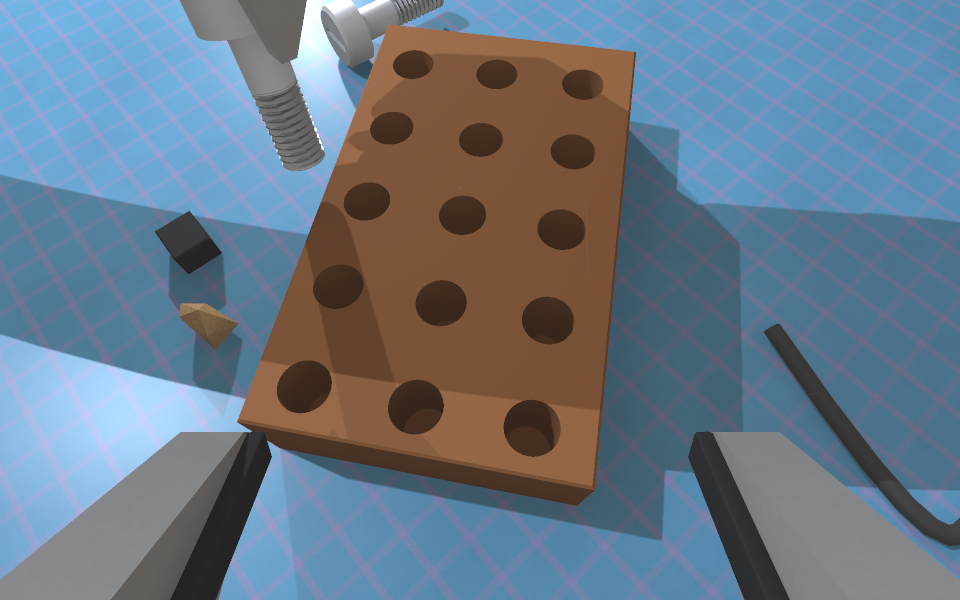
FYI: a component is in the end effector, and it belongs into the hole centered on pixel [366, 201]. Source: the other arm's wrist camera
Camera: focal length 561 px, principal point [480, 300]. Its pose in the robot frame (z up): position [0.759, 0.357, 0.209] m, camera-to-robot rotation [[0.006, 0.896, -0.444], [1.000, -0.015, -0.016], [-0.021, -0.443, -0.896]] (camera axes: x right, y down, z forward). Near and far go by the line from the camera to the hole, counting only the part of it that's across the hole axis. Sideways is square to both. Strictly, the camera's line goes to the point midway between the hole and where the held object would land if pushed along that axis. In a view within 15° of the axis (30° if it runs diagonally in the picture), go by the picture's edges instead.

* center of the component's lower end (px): [304, 160]
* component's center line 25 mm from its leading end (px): [277, 94]
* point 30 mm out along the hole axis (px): [348, 145]
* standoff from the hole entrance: 10.7 mm
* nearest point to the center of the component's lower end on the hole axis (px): [360, 182]
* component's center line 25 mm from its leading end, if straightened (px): [281, 108]
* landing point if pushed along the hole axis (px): [313, 178]
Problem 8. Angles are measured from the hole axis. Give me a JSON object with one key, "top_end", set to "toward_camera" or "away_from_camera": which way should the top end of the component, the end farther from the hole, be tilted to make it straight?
{"top_end": "toward_camera"}
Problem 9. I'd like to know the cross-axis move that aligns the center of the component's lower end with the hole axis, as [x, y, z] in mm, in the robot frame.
[10.8, 21.4, 0.0]
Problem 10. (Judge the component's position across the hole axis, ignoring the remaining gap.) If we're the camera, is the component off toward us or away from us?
away from us
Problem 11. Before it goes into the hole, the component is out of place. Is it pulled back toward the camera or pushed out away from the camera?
Pushed out
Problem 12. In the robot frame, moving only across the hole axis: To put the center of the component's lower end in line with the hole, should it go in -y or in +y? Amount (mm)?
21.4 mm +y
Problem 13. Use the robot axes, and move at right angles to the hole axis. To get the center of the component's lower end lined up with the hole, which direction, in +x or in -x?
+x
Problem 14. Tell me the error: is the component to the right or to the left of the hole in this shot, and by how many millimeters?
To the left, 15.5 millimeters
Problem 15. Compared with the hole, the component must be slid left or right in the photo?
Right
